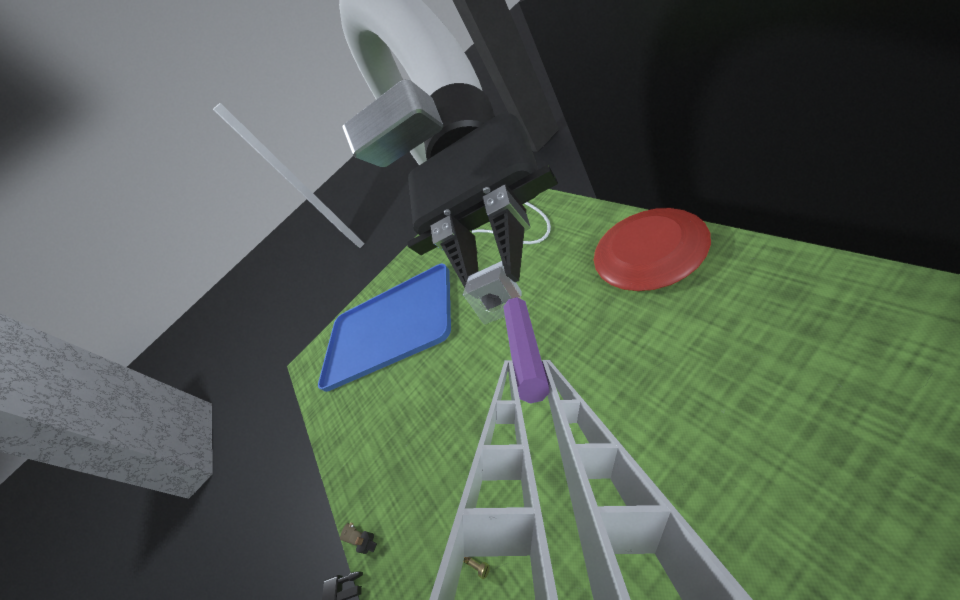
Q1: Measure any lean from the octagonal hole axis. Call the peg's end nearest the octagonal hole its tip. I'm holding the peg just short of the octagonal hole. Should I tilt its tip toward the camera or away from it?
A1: Toward the camera.
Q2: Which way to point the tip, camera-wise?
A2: Toward the camera.
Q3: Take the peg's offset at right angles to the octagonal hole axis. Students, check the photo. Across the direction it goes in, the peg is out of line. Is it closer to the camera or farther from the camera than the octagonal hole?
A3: Closer
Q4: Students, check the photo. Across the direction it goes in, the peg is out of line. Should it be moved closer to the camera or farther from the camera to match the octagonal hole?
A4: Farther
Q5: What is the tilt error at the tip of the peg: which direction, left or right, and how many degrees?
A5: Left, 9°
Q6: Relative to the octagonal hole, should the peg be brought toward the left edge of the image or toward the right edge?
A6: It should be brought toward the left edge.
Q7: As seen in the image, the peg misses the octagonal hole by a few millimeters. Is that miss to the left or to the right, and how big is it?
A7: To the right, 14.5 mm
